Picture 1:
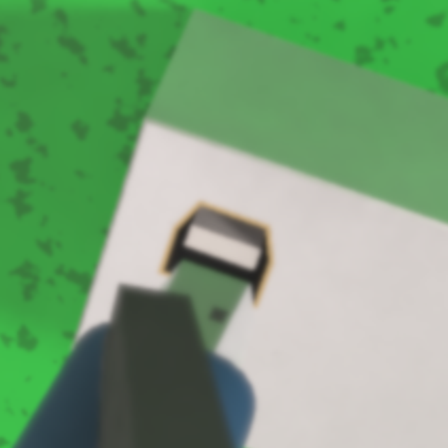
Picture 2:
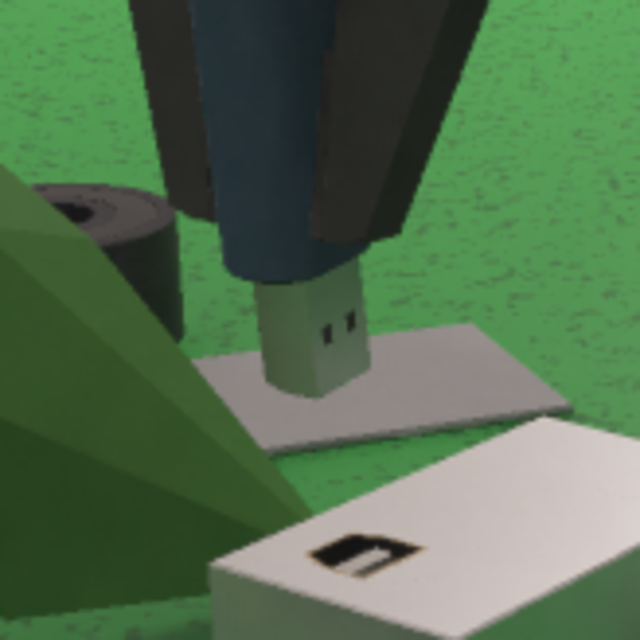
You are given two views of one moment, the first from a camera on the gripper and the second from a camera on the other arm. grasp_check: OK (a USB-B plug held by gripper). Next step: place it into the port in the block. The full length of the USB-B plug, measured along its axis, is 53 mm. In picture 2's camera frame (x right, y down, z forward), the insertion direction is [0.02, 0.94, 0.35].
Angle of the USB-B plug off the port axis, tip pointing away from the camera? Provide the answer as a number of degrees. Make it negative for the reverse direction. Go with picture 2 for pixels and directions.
4

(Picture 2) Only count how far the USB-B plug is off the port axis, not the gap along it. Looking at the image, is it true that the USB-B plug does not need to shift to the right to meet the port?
No

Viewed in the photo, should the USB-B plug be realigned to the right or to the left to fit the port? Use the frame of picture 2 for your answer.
Right

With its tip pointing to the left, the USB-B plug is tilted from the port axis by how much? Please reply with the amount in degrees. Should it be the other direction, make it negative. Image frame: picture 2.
-4

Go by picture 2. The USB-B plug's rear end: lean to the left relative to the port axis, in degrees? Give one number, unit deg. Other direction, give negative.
4

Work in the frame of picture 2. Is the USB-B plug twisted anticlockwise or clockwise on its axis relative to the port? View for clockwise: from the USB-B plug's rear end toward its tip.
anticlockwise

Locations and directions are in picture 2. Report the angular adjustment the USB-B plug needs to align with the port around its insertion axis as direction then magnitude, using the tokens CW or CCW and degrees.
CW 4

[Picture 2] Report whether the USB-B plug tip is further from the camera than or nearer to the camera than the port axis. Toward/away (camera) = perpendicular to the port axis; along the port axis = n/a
further
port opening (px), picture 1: (221, 252)
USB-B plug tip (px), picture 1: (207, 307)
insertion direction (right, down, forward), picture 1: [0.20, -0.49, 0.85]
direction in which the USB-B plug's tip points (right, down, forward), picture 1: [0.28, -0.45, 0.85]
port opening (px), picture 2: (361, 553)
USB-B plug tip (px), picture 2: (314, 379)
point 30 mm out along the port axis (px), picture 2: (348, 244)
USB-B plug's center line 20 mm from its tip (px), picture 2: (290, 174)
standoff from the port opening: 16.1 mm
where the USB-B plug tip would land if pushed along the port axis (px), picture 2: (322, 539)
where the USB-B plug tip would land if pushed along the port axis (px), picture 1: (242, 205)
